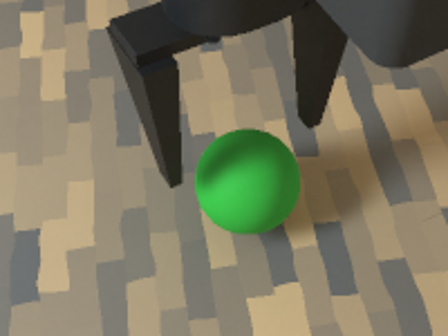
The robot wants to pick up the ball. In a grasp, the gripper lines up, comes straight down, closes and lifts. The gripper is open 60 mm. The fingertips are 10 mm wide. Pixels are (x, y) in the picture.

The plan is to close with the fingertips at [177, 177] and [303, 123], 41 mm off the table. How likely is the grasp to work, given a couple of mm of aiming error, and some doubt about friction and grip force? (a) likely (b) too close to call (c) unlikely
c
